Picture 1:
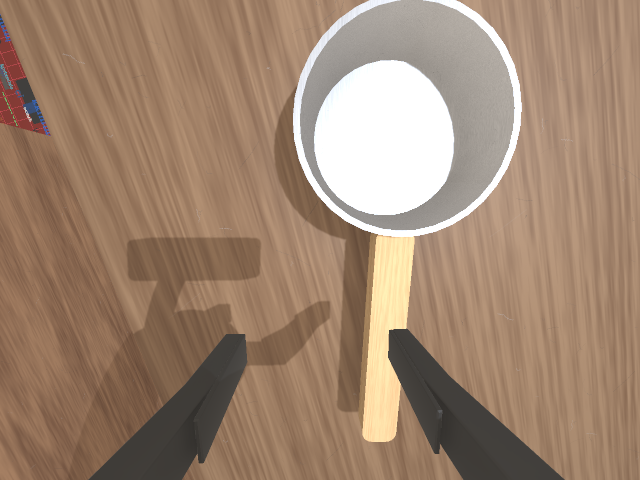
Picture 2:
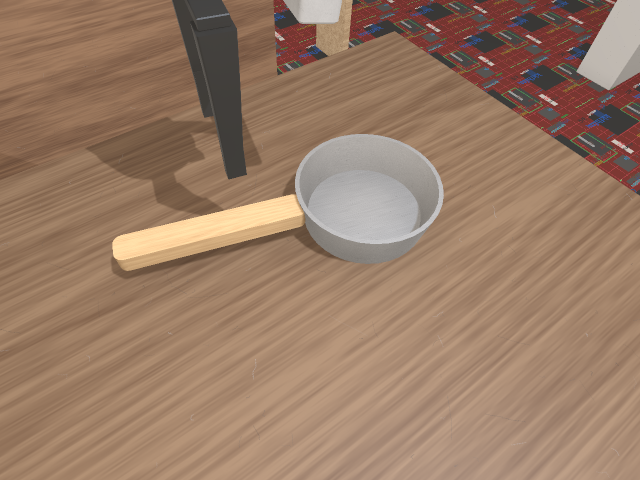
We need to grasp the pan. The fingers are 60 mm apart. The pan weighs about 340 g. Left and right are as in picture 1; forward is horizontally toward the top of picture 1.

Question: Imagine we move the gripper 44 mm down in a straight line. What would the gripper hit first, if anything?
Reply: The pan
